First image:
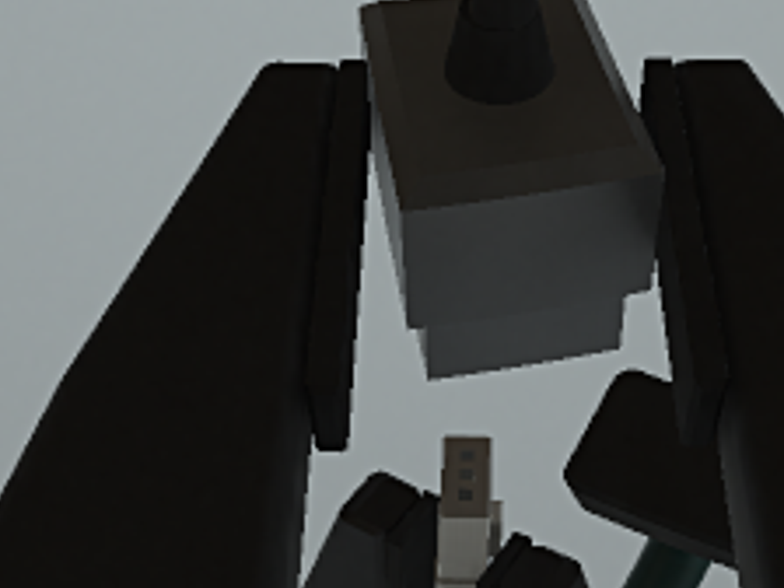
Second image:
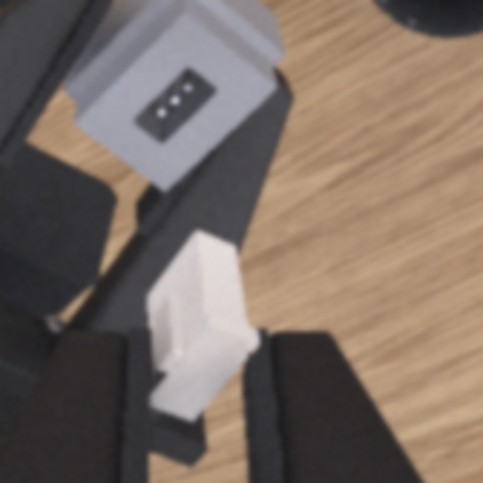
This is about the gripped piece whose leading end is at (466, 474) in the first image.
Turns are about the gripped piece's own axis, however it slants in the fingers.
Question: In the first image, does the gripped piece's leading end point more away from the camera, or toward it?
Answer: Toward
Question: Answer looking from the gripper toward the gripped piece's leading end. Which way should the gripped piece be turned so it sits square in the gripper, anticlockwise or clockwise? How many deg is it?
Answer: Anticlockwise, 30°
